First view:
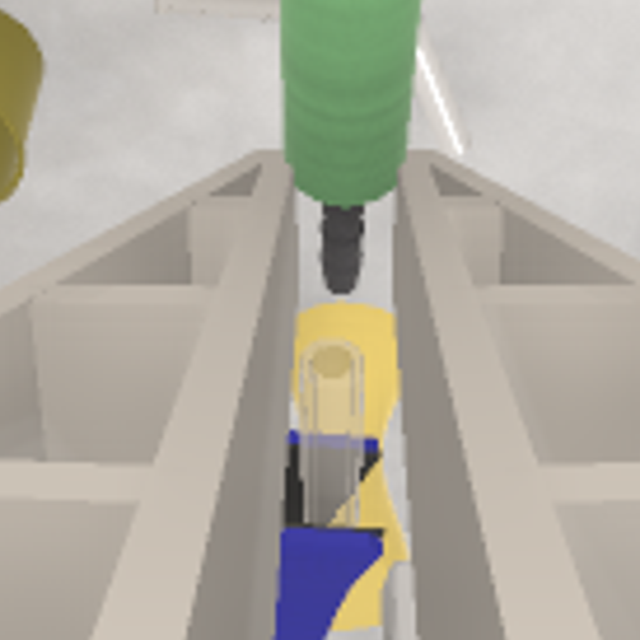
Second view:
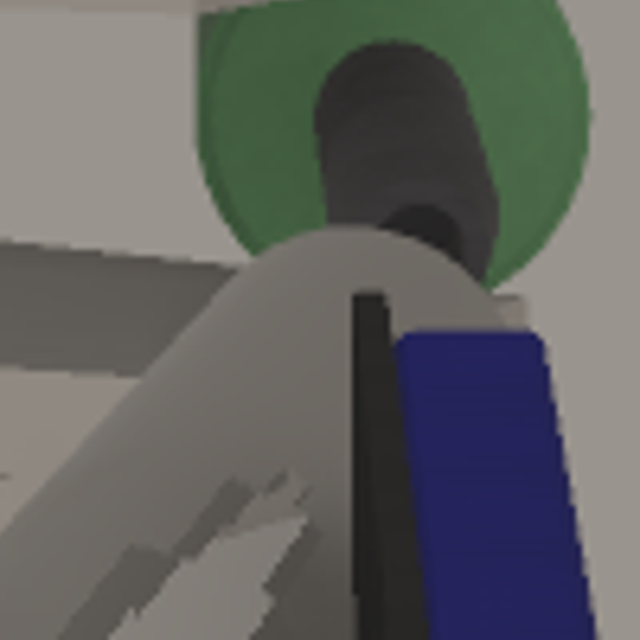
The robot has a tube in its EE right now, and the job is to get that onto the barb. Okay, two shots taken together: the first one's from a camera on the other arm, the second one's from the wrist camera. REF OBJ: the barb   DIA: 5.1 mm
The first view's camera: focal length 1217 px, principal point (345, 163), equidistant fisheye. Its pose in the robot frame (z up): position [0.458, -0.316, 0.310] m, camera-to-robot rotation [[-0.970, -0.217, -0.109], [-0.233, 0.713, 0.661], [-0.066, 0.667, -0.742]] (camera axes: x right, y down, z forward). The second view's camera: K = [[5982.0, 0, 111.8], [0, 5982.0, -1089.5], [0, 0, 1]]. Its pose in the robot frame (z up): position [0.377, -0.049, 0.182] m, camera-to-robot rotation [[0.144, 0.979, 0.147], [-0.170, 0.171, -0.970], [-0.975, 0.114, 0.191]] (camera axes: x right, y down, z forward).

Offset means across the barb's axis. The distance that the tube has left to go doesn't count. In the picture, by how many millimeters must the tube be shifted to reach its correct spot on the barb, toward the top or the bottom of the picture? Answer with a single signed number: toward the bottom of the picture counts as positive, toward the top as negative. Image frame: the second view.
-0.9 mm

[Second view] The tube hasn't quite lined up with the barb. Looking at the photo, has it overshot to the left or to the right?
It has overshot to the left.

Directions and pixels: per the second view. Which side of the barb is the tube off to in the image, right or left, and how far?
Left, 2.2 mm

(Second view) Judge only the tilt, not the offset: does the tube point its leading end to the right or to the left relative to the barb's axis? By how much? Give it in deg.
9° right
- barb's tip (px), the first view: (340, 281)
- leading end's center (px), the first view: (332, 362)
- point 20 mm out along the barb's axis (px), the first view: (338, 359)
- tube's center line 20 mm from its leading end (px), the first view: (331, 445)
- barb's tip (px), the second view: (419, 249)
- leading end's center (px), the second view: (357, 398)
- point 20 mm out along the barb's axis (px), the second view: (449, 389)
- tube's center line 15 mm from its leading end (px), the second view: (267, 524)
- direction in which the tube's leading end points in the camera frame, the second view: [0.18, 0.05, 0.98]
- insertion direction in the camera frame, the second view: [0.02, 0.05, 1.00]
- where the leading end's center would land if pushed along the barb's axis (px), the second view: (342, 280)
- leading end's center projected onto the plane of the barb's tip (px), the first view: (334, 296)

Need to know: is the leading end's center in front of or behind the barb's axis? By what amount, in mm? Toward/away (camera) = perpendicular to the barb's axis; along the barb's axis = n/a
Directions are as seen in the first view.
2.2 mm in front

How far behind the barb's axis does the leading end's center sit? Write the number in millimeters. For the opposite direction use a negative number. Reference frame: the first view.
-2.2
